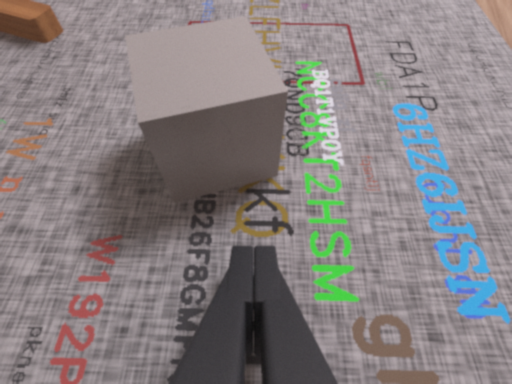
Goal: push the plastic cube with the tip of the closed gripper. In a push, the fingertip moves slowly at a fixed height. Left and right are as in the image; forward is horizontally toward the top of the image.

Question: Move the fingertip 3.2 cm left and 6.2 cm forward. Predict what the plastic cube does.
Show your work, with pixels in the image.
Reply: The push goes from [253, 268] to [190, 147].
In the image, it goes mostly up.
The center of mass is at [208, 112]. Projected to the push's height, it's at [213, 139].
The push's line passes left of the center of mass.
Pushing up, left of the center of mass, turns it clockwise.
Answer: It slides, and turns clockwise by about 30° (seen from above).

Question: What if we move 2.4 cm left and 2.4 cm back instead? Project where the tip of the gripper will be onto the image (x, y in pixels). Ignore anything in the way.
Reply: [185, 337]

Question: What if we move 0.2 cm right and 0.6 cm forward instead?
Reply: [257, 253]

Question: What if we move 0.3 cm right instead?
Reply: [262, 268]
